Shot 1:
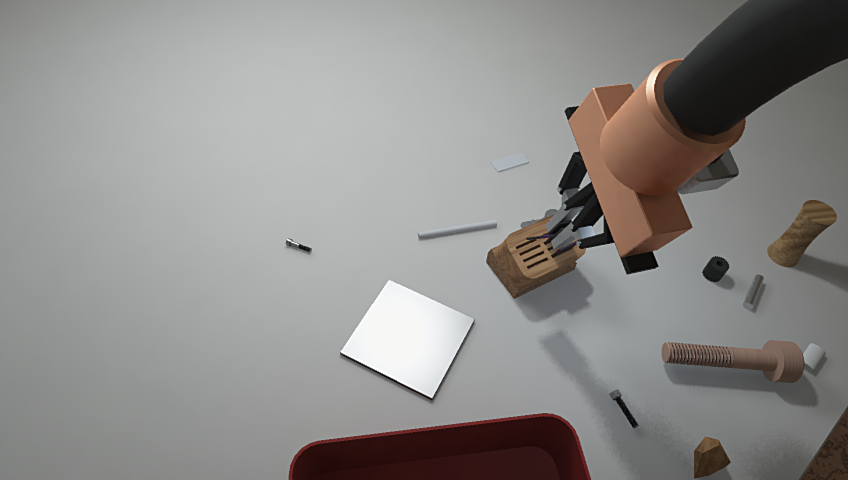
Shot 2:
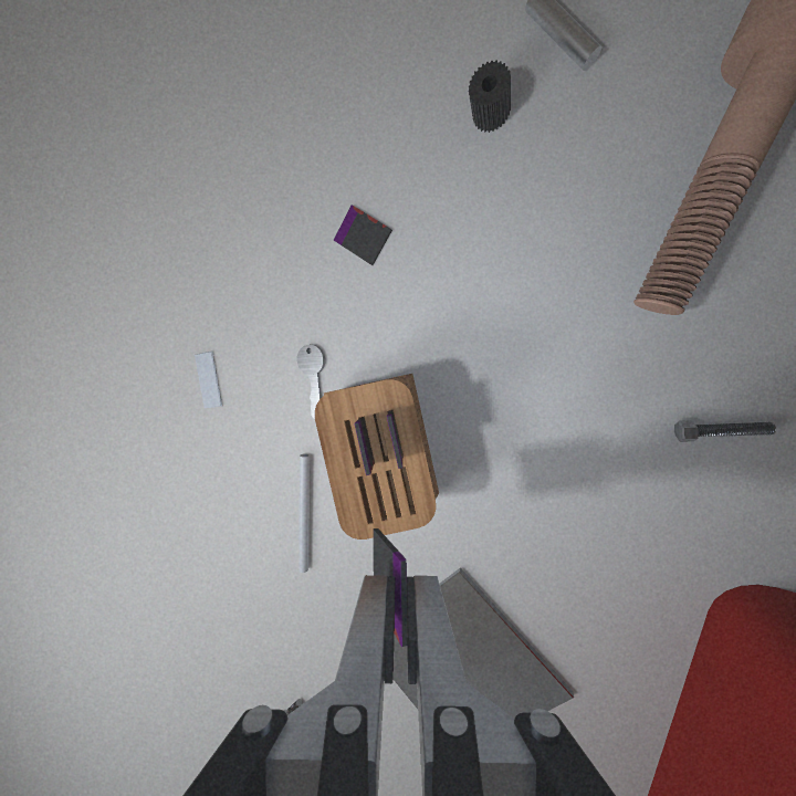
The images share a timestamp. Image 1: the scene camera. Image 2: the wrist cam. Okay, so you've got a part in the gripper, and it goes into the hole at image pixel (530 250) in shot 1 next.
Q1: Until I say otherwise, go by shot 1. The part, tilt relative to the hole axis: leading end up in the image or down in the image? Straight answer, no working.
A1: Up
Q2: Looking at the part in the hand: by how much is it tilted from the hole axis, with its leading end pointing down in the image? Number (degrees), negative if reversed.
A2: -16.6
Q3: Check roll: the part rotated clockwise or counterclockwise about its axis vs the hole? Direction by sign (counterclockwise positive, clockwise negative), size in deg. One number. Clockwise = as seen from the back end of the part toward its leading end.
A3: -12.7
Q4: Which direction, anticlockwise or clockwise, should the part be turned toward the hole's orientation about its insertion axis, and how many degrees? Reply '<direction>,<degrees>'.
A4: anticlockwise,12.7
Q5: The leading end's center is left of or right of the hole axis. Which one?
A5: Left
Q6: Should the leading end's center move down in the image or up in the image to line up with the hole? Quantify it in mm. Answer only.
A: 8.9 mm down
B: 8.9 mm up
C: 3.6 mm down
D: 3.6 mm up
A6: D
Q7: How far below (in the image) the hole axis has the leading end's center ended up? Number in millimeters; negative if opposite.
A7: +3.6
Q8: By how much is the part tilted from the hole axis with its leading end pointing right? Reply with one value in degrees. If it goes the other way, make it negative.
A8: -12.3
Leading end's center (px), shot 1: (537, 237)
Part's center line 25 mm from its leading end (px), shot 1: (553, 235)
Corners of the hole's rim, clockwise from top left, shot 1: (519, 253), (539, 244), (541, 246), (520, 255)
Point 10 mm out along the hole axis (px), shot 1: (533, 246)
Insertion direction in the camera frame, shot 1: [-0.19, 0.36, 0.91]
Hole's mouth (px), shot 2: (379, 497)
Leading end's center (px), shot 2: (375, 560)
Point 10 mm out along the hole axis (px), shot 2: (378, 504)
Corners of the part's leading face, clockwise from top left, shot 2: (372, 528), (378, 527), (378, 593), (373, 594)
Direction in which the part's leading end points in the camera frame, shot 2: [-0.32, 0.09, 0.94]
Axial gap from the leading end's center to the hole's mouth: 41.2 mm
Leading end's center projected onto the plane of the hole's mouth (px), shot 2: (382, 516)
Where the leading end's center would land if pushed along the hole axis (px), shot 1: (521, 252)
